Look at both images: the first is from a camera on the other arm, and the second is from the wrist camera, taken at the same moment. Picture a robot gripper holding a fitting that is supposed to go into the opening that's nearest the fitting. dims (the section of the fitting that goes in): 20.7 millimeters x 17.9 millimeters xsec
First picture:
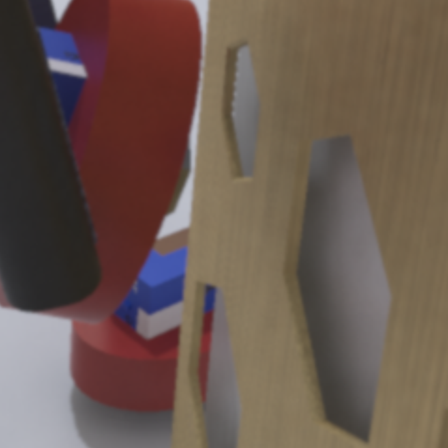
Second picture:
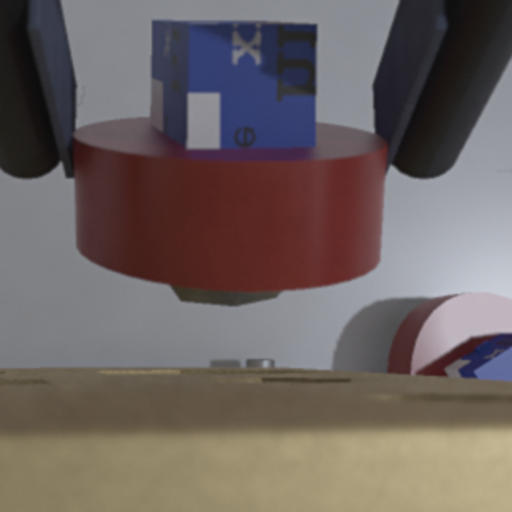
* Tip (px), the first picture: (173, 170)
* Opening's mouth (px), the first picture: (239, 110)
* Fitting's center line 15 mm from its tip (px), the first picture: (81, 149)
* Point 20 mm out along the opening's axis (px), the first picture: (112, 112)
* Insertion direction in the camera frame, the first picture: [0.99, 0.00, 0.15]
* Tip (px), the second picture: (223, 293)
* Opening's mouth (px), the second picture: (285, 380)
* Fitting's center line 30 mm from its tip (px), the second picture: (227, 54)
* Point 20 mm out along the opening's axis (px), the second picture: (286, 220)
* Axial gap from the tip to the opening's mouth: 11.2 mm
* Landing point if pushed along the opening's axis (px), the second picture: (223, 379)
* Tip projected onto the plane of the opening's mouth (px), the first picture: (245, 168)
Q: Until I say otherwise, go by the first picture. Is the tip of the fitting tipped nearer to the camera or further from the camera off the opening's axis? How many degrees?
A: Further, 10°
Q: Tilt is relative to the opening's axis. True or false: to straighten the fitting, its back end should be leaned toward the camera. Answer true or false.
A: false
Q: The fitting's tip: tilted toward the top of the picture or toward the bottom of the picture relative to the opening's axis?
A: Down
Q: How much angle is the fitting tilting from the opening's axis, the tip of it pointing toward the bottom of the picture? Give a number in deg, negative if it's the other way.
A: 13
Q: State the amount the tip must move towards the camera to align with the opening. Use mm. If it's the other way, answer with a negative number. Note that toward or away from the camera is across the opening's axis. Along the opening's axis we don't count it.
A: -2.8
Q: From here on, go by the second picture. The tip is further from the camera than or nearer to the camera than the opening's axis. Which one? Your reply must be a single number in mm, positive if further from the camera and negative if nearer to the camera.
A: 4.9
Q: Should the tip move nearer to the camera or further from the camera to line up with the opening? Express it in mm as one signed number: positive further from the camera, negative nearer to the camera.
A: -4.9
